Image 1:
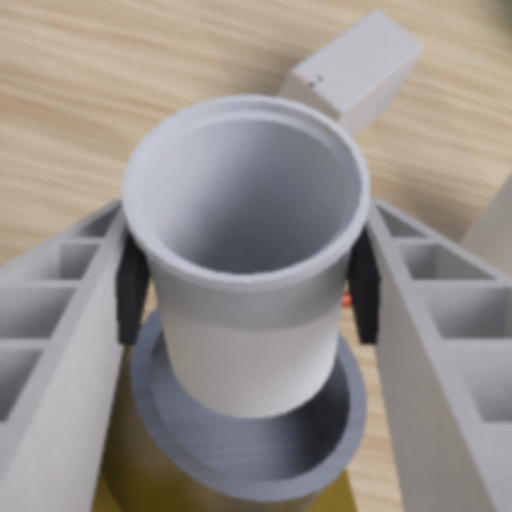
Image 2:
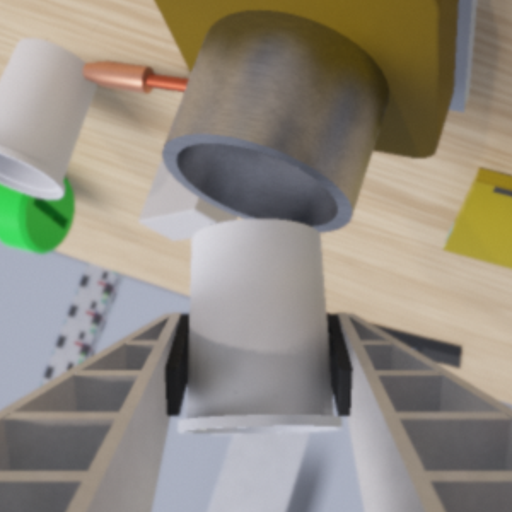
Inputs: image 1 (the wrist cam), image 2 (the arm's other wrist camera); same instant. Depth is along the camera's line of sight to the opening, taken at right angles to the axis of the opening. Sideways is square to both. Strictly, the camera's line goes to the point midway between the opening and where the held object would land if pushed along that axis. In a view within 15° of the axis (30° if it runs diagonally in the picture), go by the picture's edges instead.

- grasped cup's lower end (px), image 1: (252, 344)
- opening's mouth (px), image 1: (252, 381)
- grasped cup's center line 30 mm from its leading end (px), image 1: (247, 222)
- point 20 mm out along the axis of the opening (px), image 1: (293, 320)
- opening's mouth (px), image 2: (256, 188)
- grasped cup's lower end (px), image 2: (256, 239)
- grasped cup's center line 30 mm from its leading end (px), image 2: (259, 387)
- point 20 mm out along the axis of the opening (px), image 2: (225, 278)
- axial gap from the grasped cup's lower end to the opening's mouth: 10.1 mm
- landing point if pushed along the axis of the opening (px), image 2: (272, 194)
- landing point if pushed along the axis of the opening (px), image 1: (233, 374)
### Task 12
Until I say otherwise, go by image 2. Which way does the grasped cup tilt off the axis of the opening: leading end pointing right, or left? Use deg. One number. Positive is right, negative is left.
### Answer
-19
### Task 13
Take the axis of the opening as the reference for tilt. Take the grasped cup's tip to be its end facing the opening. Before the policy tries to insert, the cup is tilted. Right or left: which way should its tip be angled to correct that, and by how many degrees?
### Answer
Right, 19 degrees
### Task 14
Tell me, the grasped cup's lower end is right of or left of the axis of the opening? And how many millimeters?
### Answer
right, 3.4 mm
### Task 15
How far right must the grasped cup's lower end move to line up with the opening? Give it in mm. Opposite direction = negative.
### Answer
-3.4
